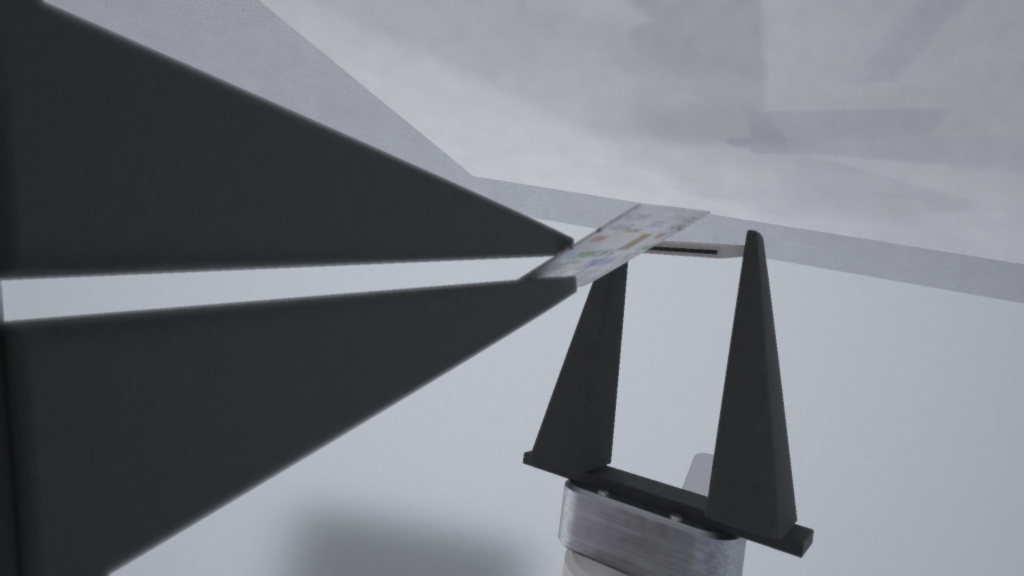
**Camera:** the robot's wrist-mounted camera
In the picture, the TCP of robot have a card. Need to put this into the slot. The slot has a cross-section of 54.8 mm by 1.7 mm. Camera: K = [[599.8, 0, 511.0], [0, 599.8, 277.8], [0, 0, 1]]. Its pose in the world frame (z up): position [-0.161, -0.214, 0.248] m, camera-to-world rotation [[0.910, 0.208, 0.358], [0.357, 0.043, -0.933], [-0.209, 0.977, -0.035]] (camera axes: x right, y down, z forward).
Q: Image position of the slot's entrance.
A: [650, 248]

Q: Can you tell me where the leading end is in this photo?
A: [644, 250]

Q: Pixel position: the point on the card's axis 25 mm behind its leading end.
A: [623, 252]

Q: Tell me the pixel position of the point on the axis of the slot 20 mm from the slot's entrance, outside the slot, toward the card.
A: [628, 248]

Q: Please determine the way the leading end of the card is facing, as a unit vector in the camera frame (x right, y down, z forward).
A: [0.48, -0.08, 0.88]

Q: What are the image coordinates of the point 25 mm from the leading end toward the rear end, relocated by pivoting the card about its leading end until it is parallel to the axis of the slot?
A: [613, 251]

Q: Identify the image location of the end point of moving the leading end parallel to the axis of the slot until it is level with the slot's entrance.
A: [667, 249]

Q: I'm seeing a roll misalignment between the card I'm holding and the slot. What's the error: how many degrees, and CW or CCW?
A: 33° CCW

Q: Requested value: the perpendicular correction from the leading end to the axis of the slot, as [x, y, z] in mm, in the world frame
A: [-4.0, -6.4, 0.4]

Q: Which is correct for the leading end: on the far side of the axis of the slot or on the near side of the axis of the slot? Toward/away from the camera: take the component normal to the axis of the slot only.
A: Near side

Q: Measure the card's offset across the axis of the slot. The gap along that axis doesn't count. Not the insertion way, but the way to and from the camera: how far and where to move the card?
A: 7 mm farther from the camera

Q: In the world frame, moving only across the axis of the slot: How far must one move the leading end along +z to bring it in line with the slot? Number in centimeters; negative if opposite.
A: 0.0

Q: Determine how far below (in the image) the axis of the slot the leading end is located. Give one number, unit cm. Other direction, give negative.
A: 0.1

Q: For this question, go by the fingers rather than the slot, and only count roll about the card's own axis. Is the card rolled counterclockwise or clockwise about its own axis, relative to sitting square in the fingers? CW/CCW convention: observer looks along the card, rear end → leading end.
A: Counterclockwise

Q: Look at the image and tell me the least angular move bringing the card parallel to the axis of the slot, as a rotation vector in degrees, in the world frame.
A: [2, -1, 9]

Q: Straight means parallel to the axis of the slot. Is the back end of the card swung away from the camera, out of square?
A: No

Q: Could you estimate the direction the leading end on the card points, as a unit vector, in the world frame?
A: [0.73, -0.65, -0.21]
